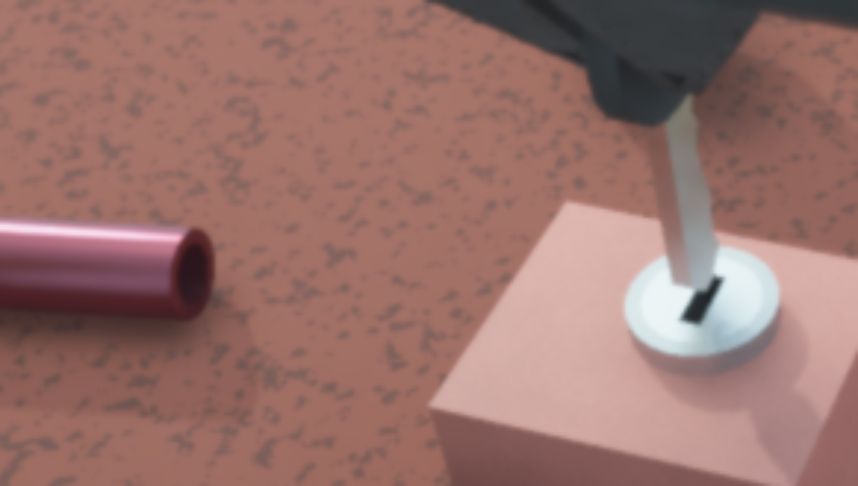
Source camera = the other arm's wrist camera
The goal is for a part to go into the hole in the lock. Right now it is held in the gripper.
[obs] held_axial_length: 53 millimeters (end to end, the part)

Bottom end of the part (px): (699, 280)
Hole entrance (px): (702, 299)
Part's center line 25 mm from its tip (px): (674, 120)
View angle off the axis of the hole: 45°
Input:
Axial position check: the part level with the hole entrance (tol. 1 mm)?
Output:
No
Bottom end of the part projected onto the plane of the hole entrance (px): (701, 299)
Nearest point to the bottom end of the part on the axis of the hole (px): (699, 280)
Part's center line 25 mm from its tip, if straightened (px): (676, 117)
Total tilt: 1°
